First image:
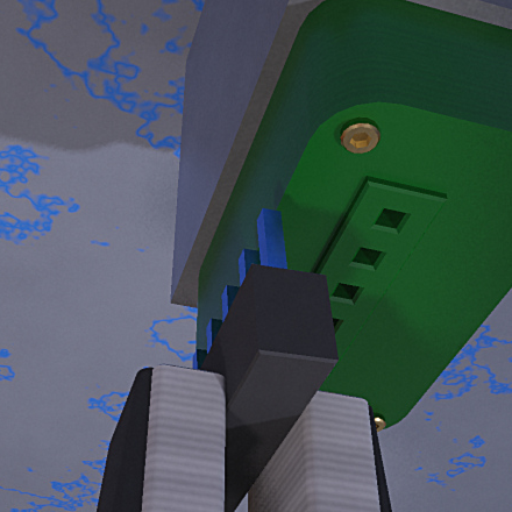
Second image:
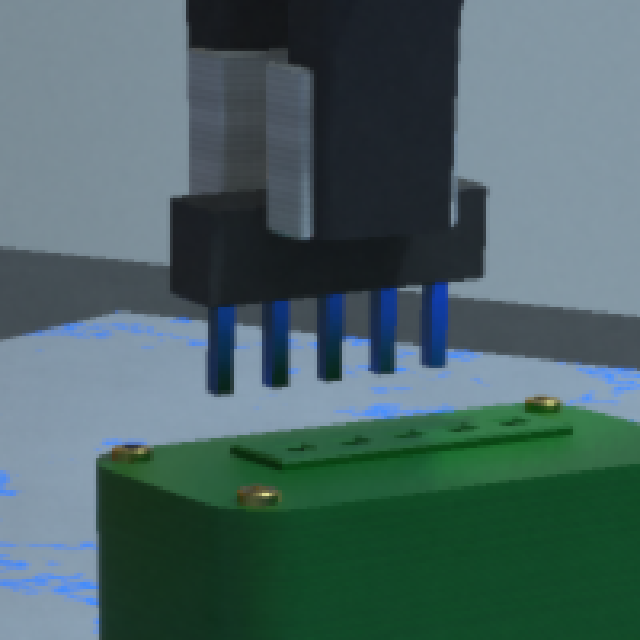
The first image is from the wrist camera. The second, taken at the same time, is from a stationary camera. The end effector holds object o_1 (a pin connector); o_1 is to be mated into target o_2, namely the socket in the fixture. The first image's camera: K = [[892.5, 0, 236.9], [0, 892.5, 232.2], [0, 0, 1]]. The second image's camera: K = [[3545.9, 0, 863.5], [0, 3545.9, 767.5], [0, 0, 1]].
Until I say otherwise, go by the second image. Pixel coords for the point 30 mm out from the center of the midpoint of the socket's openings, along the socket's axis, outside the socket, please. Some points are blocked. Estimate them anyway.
[406, 190]

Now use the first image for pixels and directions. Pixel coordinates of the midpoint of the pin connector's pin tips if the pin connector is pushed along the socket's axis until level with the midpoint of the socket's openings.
[232, 269]

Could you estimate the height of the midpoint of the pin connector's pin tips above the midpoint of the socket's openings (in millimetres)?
4.0

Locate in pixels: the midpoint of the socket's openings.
[346, 293]

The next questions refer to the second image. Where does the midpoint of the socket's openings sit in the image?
[405, 433]

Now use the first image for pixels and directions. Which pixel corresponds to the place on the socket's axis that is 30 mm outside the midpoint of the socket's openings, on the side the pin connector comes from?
[366, 482]

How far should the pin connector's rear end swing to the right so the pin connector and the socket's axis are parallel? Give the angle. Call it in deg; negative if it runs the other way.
-3

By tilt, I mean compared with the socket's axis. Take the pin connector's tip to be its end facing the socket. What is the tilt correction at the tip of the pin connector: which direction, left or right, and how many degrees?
Right, 3°

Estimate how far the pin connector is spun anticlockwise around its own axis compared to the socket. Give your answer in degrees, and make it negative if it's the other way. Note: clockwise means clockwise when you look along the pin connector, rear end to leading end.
0

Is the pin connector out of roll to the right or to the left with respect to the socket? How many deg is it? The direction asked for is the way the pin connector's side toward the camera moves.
0 degrees

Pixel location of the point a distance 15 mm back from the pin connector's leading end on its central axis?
[238, 384]

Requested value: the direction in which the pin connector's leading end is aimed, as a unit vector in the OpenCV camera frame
[-0.05, -0.75, 0.66]

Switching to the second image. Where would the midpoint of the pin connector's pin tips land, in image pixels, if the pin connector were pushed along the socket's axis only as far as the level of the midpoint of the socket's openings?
[329, 409]

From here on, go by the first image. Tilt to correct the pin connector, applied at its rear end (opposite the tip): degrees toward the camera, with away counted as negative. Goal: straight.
2°

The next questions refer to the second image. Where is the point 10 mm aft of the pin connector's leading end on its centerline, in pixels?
[330, 301]

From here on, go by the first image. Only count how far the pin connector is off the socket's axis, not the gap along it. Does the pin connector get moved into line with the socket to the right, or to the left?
right

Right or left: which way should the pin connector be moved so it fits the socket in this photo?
right

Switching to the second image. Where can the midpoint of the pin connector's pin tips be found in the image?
[329, 379]

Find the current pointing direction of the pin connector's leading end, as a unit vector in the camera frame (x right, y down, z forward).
[-0.07, 0.94, 0.34]

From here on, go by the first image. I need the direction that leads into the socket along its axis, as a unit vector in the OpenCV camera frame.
[0.00, -0.73, 0.68]

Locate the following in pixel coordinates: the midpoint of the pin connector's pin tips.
[232, 291]

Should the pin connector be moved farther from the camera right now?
Yes

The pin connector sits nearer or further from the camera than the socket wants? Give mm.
Nearer, 6.6 mm.

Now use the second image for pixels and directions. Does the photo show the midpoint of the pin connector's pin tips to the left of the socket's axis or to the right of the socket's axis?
left

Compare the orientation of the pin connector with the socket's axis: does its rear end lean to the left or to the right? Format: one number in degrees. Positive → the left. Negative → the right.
-1
